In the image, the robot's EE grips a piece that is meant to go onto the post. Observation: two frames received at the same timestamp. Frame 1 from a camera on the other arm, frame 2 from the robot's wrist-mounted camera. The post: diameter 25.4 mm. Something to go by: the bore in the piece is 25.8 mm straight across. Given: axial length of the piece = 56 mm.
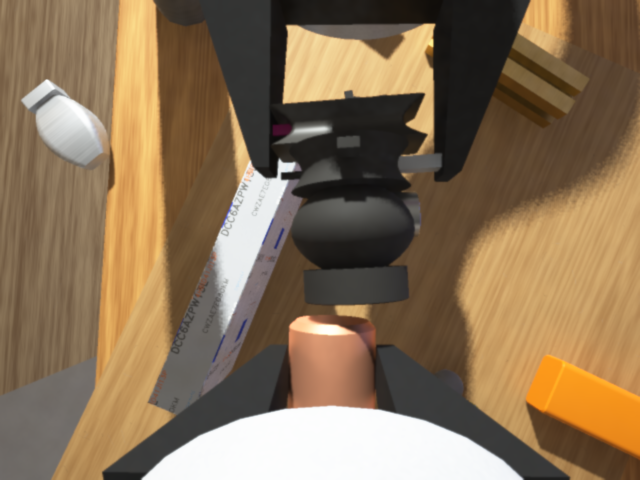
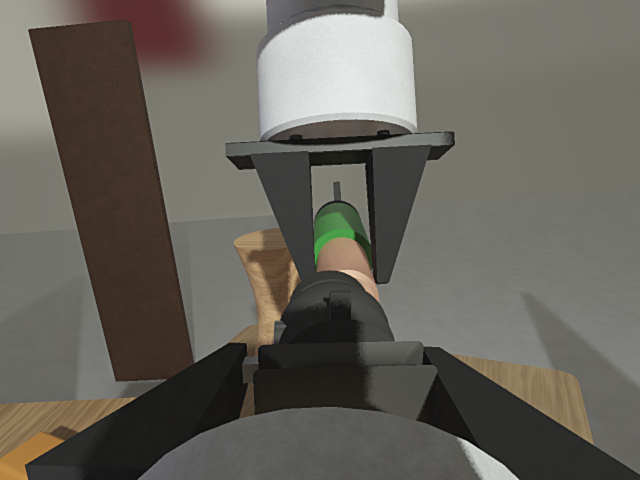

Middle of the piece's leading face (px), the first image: [356, 299]
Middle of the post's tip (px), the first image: [332, 319]
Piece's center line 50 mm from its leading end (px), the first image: [347, 133]
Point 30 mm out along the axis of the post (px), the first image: [333, 218]
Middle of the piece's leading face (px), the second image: [329, 308]
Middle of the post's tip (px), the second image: [347, 302]
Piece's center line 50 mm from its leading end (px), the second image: [342, 391]
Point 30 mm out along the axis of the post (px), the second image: [351, 341]
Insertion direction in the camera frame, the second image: [0.01, -0.27, 0.96]
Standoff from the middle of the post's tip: 6.1 mm
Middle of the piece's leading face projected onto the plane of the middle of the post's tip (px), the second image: [329, 301]
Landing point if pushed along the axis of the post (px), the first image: [356, 320]
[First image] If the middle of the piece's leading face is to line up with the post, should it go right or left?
Left
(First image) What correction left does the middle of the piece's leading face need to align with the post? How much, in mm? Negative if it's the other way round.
7.0
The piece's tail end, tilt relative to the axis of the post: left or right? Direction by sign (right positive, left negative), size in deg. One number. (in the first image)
-3.6
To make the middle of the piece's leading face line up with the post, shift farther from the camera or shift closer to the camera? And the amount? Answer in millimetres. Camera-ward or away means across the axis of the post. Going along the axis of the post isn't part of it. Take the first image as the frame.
Farther, 0.3 mm
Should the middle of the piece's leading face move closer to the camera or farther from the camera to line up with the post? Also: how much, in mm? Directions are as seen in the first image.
Farther, 0.3 mm
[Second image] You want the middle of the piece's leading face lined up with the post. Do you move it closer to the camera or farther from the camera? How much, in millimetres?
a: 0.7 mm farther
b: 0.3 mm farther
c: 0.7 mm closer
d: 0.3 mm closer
a
